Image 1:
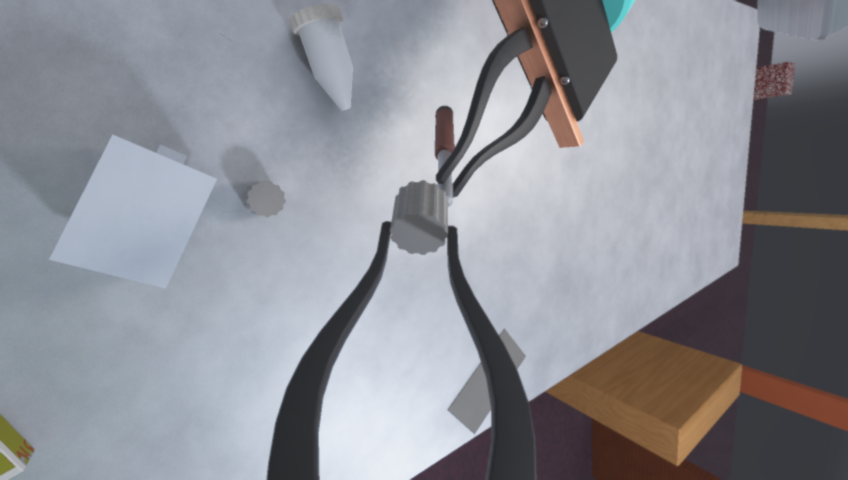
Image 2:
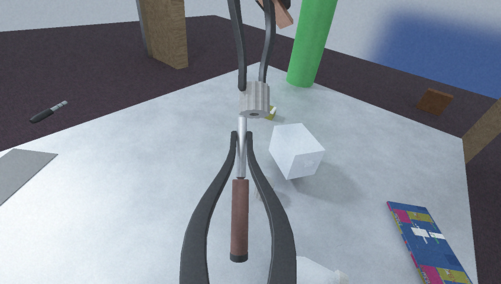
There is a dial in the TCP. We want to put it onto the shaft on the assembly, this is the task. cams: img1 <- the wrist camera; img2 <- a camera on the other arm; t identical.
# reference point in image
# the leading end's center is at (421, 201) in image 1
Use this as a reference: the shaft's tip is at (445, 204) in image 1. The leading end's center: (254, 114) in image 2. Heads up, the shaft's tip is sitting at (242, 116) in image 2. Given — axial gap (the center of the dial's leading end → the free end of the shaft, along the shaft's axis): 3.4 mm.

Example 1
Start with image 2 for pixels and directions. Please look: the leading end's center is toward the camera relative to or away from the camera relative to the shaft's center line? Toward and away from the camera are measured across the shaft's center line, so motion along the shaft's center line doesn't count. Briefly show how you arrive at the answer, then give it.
Image 2: leading end at (254, 114), shaft at (242, 116)
Image 1: leading end at (421, 201), shaft at (445, 204)
Let g be the gap along the axis, d the offset away from image 2's camera, and s the offset to the right in image 2
s ≈ 8.6 mm
In image 2 it looks 1.4 mm out along the axis: 0.96 g - 0.27 d + 0.01 s = 1.4
In image 1 it looks -10.3 mm across the axis (right is positive): -0.88 d - 0.48 s = -10.3
Solving: g = 3.3 mm, d = 7.0 mm
=> away
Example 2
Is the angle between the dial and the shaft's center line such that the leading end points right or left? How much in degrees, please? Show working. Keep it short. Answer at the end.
Leading end at (254, 114)
20 mm back along its center line: (254, 88)
If it were straight, that would be at (254, 88)
The difference has a component of 0.3 px left
At about 1.34 px/mm, that's 0.3 / 1.34 = 0.2 mm
Its tail end leans asin(0.2 / 20) = 1° that way, so its leading end points right
=> right, 1 deg
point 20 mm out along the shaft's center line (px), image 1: (445, 234)
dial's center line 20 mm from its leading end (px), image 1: (418, 233)
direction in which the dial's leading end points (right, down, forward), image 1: [0.05, -0.70, 0.71]
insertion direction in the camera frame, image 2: [-0.02, 0.99, -0.16]
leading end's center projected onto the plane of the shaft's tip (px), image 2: (254, 119)
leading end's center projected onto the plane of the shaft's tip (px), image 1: (421, 197)
